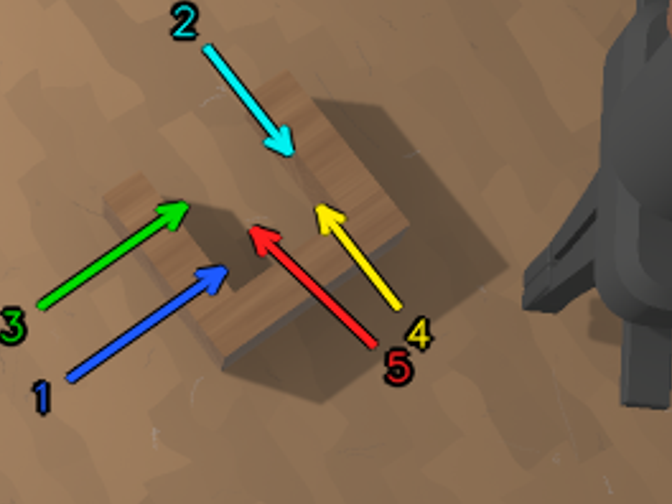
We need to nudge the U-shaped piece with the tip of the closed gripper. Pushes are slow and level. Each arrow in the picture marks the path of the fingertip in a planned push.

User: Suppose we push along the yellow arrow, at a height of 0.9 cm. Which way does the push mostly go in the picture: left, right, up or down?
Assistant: up

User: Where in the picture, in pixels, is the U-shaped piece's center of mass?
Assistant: (265, 235)

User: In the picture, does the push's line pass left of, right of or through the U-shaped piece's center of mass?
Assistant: Right of it

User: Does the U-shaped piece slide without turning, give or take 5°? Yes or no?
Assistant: No
